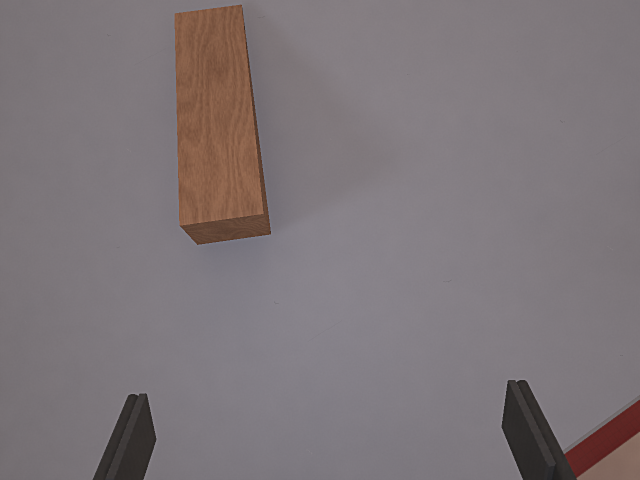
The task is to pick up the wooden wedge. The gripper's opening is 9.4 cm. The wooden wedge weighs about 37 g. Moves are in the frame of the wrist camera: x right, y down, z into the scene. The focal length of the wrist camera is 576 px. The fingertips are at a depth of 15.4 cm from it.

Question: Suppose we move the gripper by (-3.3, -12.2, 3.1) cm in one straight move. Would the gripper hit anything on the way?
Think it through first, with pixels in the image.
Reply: Path of the gripper's tip: (327, 409) to (223, 2)
Height above the table: 8.0 cm to 8.0 cm
Nothing is in the way.
Answer: No.

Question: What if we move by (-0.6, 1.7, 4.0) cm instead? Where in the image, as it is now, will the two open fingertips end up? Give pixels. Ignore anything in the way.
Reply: (170, 428) and (449, 418)

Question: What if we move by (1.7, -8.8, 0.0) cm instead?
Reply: (216, 88) and (567, 75)

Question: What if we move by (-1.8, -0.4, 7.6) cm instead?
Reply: (163, 348) and (398, 339)
